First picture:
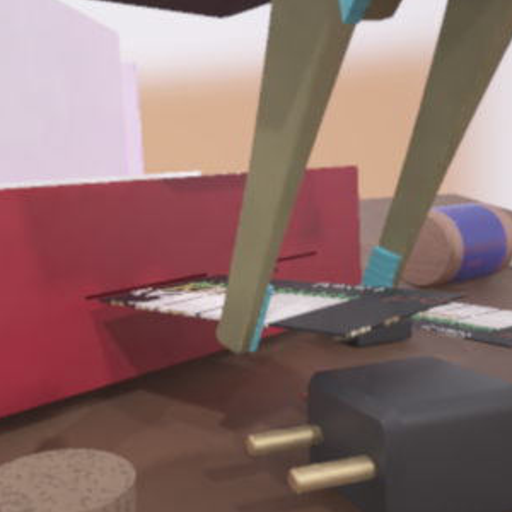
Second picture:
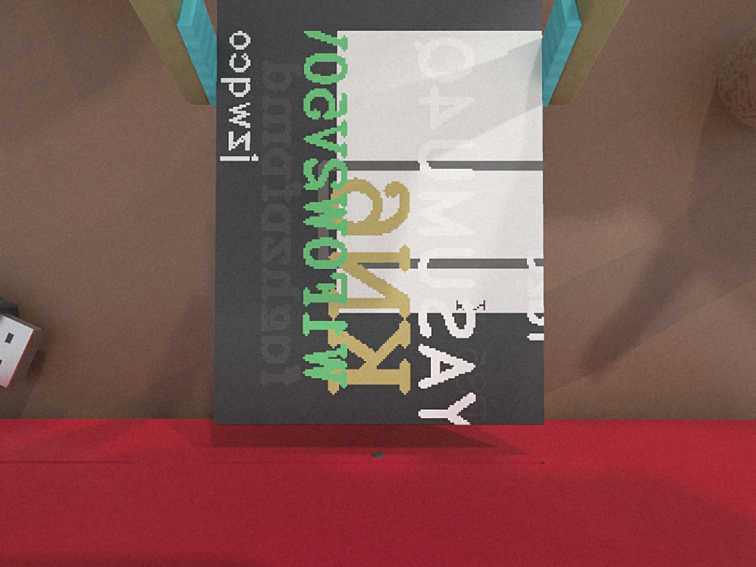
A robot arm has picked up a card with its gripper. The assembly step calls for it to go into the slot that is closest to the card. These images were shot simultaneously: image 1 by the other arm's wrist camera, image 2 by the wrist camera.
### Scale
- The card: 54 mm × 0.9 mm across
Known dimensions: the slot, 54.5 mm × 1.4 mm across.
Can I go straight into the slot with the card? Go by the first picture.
Yes. It's lined up and straight, so push it straight in.
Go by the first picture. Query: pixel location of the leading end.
(162, 287)
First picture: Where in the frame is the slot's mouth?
(150, 285)
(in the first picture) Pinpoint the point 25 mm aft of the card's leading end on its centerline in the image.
(219, 293)
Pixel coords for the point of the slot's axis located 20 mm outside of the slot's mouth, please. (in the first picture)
(193, 290)
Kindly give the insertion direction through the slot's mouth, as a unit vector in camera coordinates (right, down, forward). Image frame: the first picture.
[-0.64, -0.04, 0.77]
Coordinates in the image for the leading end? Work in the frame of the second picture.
(379, 424)
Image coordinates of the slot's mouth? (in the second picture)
(378, 462)
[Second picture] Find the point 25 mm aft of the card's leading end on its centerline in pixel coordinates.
(379, 272)
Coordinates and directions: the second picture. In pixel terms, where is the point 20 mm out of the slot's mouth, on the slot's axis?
(378, 340)
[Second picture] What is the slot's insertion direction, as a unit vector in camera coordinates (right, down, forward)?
[0.00, 1.00, -0.02]
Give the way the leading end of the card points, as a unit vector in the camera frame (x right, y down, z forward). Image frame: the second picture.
[0.00, 1.00, -0.02]
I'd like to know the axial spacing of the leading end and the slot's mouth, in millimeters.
6 mm
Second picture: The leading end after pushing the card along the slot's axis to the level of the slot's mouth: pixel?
(379, 462)
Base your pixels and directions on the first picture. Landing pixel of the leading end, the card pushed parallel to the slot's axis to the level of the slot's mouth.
(150, 285)
